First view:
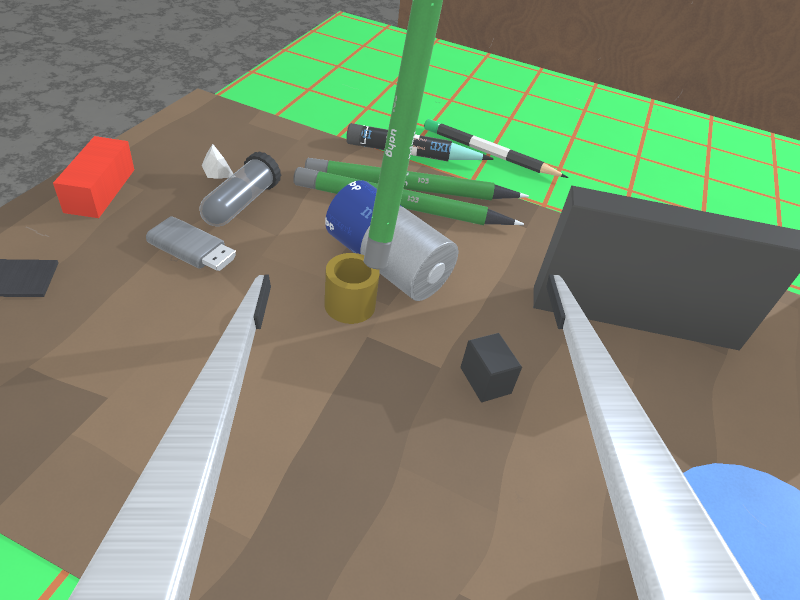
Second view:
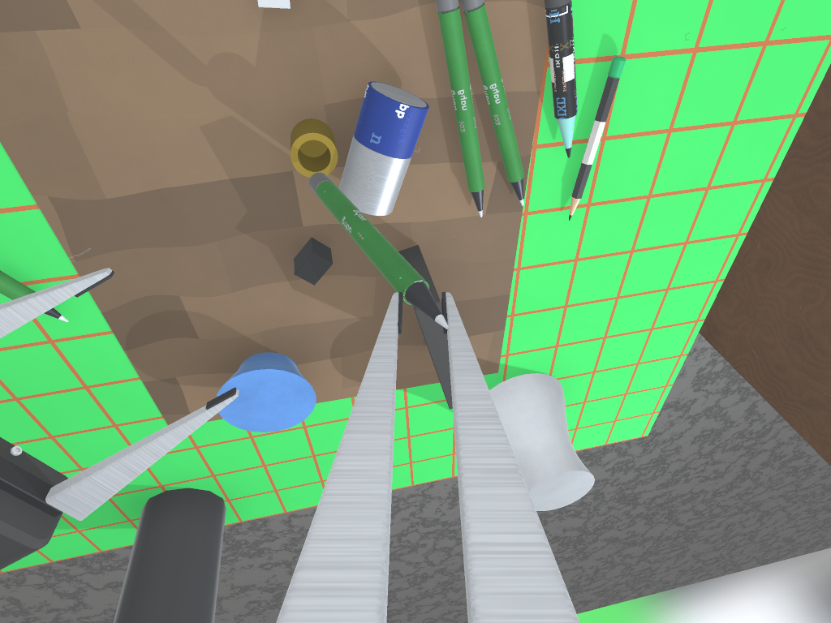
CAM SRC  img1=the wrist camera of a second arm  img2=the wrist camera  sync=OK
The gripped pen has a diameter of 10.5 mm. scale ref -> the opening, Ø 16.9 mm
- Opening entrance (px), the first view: (352, 270)
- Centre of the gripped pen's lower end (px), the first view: (375, 264)
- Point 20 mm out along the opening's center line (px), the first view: (355, 236)
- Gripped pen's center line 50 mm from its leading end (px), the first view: (397, 153)
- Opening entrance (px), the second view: (314, 156)
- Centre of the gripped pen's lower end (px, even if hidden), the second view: (318, 181)
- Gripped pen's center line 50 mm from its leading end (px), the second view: (353, 221)
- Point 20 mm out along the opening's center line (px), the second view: (316, 172)
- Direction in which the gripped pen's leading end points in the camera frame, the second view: [-0.46, -0.55, 0.70]
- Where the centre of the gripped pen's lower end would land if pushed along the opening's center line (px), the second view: (317, 175)
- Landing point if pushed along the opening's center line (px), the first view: (373, 278)

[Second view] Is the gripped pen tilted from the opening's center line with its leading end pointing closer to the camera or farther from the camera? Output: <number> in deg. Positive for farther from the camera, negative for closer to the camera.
2

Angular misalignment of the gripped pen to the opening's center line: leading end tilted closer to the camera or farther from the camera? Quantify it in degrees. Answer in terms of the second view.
Farther, 2°

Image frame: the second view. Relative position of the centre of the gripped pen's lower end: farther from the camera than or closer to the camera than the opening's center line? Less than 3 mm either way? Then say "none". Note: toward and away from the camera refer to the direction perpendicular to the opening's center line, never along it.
Farther

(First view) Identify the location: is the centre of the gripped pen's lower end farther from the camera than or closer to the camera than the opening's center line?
Closer

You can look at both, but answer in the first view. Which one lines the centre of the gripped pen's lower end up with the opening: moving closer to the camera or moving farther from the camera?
Farther
